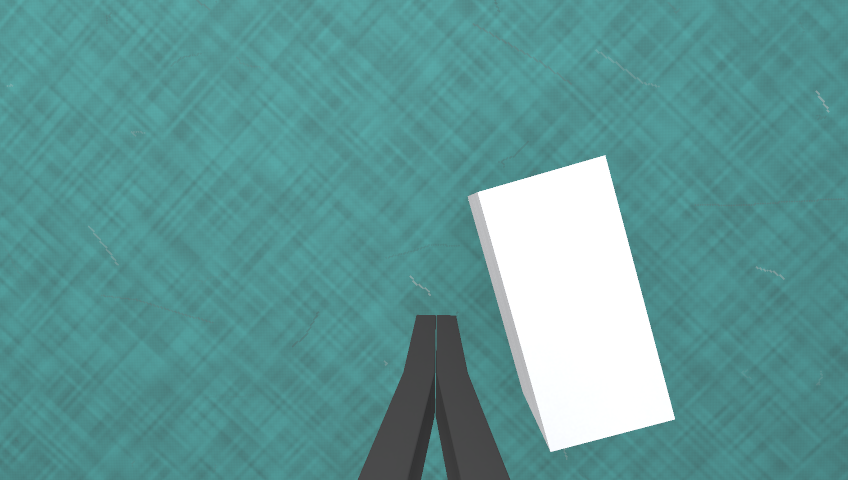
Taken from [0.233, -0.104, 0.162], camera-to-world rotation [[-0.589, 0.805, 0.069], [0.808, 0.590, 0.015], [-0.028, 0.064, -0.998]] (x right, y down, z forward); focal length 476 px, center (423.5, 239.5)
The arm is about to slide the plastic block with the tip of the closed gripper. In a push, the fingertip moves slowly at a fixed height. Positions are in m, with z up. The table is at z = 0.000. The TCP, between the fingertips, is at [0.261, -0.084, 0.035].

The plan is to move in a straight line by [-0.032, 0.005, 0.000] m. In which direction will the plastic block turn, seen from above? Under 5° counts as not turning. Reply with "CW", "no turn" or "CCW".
CW
